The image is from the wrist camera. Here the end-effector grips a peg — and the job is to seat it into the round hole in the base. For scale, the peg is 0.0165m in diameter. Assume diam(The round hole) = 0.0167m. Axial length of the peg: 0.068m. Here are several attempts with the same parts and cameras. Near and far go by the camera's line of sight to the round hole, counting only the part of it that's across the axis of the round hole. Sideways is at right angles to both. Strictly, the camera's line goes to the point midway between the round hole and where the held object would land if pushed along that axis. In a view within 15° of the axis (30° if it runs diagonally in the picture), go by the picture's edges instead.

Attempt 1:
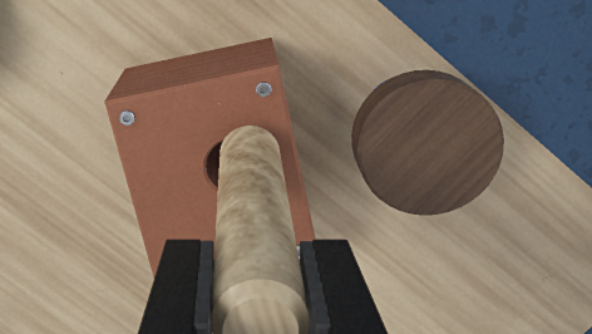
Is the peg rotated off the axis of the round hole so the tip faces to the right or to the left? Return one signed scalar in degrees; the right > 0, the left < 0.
0

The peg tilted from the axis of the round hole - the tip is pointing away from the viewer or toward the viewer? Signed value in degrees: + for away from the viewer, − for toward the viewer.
0

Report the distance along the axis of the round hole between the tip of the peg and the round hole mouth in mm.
2.1 mm

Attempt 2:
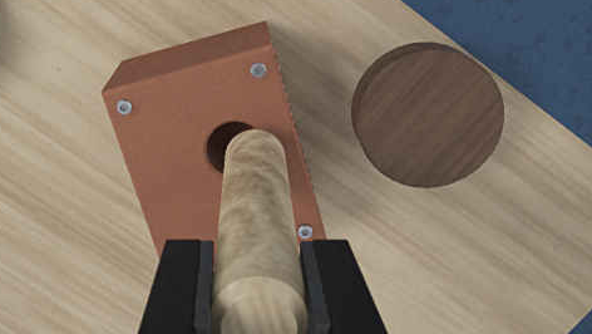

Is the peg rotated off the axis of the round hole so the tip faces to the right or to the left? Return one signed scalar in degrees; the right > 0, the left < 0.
+1

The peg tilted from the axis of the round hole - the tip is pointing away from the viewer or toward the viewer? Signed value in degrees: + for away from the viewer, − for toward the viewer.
+1

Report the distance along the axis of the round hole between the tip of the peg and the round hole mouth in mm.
3.0 mm

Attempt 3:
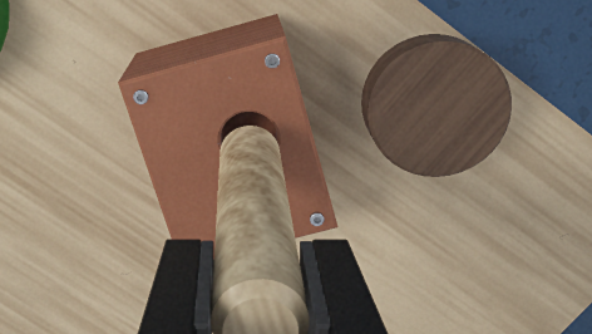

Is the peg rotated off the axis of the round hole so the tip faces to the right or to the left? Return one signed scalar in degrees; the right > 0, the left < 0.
0

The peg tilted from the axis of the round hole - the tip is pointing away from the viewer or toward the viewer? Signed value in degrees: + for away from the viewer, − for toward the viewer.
0

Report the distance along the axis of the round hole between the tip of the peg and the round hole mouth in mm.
7.3 mm

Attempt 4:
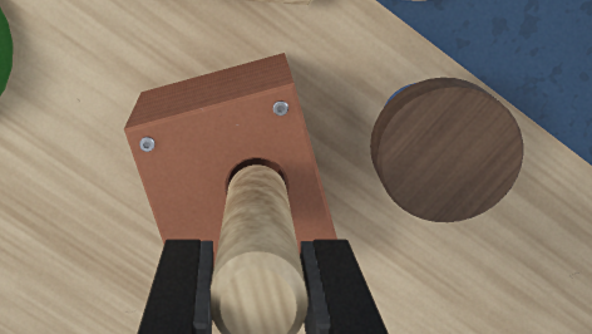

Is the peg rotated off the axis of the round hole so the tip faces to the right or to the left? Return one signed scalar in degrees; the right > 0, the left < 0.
+1

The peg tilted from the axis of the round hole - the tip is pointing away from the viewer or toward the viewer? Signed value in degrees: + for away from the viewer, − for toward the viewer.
+14

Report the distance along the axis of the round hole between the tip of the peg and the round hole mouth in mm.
3.5 mm

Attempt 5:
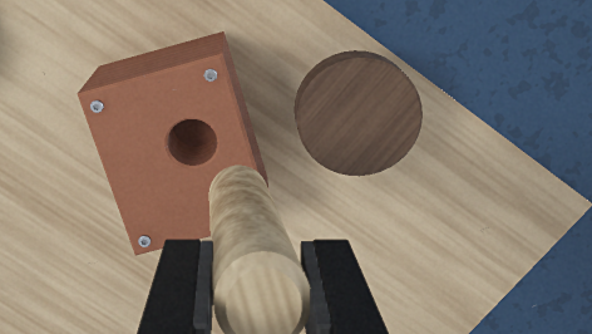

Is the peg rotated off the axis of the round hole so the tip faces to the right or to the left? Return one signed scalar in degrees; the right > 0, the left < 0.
-2

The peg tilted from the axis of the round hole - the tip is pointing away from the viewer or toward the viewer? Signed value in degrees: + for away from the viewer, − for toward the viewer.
+14

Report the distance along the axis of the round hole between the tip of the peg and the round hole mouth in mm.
31.2 mm

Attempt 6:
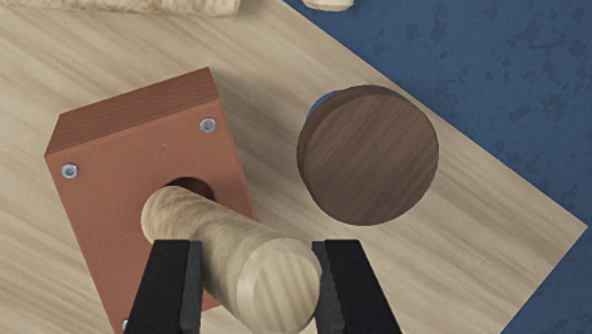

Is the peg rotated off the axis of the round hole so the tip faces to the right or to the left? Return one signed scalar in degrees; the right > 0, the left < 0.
-16

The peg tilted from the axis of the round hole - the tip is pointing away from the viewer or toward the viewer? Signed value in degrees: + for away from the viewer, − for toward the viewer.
+18

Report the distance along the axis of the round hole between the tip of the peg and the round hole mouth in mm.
4.1 mm

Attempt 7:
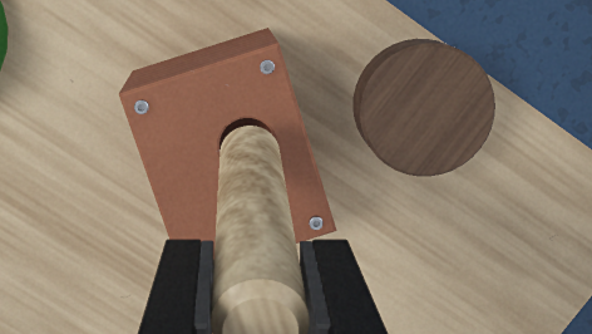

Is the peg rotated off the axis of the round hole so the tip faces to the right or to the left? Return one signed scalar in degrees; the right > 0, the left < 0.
+3

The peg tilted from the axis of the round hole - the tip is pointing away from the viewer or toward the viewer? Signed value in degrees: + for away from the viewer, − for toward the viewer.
-4

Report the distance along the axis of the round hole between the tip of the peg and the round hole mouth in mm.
12.1 mm

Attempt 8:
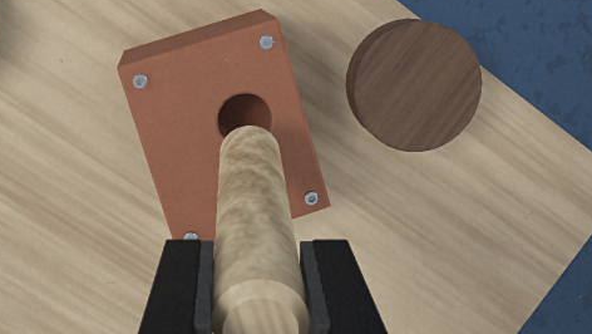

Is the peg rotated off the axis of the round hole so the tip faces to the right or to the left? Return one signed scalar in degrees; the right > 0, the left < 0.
+8

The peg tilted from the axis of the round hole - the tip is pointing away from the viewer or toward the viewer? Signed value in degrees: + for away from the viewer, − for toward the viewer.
-2

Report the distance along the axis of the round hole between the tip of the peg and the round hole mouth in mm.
13.5 mm
